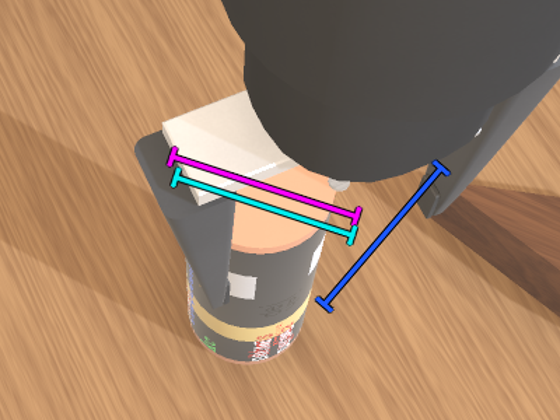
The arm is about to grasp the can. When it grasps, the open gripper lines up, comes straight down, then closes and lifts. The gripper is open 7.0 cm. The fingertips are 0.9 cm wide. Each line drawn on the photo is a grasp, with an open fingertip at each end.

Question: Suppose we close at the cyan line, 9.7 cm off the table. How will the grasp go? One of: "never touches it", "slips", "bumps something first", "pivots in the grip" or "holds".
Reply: holds
